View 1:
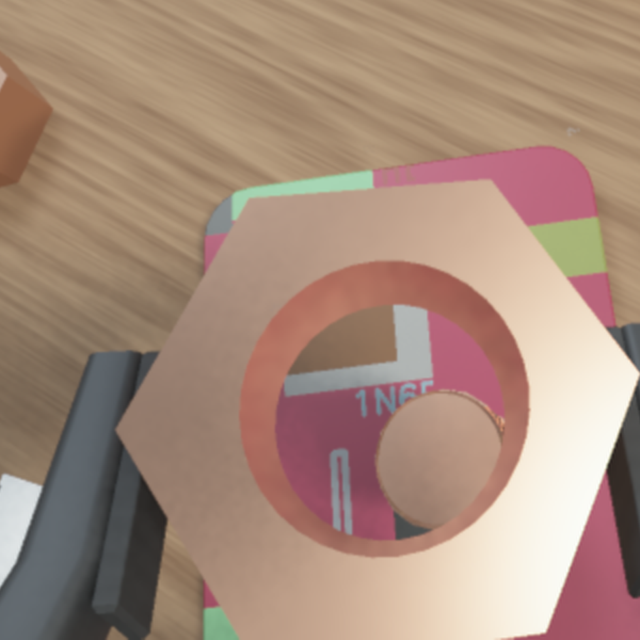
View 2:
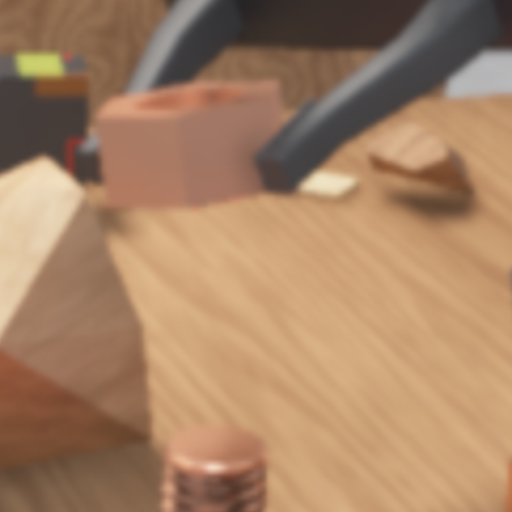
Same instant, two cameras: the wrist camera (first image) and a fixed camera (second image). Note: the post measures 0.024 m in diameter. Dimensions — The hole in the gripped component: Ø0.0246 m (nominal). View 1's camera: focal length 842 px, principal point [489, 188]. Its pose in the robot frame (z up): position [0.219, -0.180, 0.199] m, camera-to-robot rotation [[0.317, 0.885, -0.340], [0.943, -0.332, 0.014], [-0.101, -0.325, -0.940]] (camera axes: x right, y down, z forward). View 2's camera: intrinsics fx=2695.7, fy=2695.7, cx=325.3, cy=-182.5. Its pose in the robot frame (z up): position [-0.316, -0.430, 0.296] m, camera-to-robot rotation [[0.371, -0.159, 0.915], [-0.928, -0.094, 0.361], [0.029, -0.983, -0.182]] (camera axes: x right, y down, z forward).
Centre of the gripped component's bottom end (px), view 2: [200, 189]

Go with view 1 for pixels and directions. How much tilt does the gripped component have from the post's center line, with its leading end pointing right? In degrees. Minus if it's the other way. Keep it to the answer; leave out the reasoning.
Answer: -11

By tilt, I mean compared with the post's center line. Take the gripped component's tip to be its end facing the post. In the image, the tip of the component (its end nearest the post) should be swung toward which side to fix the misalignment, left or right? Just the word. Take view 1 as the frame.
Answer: right

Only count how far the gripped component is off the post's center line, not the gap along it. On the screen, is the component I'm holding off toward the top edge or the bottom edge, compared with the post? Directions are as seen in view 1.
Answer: top

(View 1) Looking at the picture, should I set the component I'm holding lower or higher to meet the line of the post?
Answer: lower
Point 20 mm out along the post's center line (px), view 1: [419, 454]
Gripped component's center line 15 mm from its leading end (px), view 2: [192, 122]

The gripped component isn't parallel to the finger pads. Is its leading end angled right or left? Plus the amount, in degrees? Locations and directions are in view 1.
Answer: Left, 1°
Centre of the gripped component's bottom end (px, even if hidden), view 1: [391, 417]

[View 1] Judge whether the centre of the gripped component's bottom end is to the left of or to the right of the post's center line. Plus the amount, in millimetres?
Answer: Right, 4.1 mm

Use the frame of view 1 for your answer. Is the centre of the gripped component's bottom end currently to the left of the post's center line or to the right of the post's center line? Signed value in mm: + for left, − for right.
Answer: -4.1
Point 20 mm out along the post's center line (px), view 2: [218, 360]
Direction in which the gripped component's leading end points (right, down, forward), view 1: [-0.09, 0.33, 0.94]
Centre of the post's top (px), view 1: [439, 457]
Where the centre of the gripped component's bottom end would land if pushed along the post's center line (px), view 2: [195, 443]
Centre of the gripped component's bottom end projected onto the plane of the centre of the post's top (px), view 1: [463, 441]
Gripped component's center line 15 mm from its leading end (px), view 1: [388, 406]
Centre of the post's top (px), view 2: [216, 444]
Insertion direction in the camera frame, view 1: [0.10, 0.32, 0.94]

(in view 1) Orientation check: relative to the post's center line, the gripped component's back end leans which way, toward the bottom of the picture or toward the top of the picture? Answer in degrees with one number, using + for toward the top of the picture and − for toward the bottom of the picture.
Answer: 0

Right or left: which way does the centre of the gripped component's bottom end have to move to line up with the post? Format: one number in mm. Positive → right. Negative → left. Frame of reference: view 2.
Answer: 4.8

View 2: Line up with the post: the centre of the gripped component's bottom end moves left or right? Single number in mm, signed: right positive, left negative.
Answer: 4.8

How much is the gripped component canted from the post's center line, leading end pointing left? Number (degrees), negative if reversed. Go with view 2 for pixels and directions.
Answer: -8

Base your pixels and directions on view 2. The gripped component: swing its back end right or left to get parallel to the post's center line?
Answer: Right
